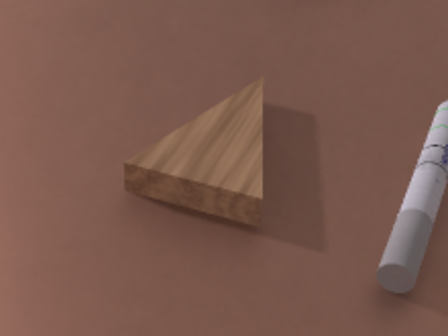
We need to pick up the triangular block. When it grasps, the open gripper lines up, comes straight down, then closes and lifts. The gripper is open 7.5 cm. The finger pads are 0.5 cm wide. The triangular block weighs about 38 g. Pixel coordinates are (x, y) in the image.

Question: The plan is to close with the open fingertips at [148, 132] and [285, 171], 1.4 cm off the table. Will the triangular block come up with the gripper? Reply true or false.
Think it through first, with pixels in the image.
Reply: Way in: clear.
The fingers overlap it by 0.4 cm from their tips.
Width at the pads: 5.1 cm
Once gripped, the pads press on it about 20° from head-on.
Weight: about 38 g
Center of mass: [217, 155], 0.4 cm horizontally from the middle of where it's gripped
The pads can hold that.
Answer: true
